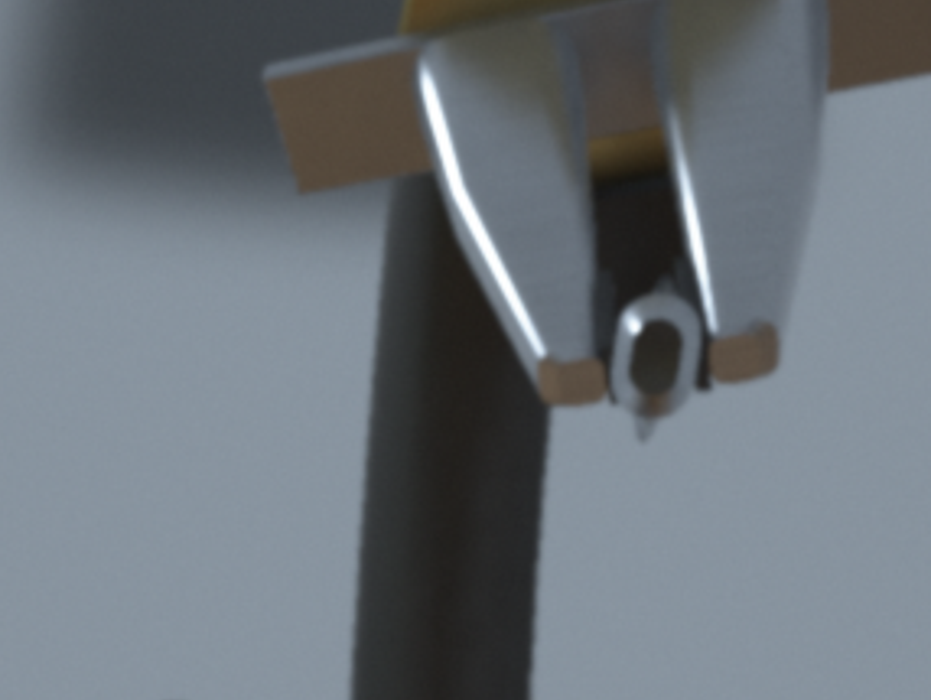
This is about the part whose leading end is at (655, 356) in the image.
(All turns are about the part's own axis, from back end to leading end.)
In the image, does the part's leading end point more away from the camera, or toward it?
Toward
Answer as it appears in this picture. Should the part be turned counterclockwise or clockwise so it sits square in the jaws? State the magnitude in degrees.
Counterclockwise, 16°
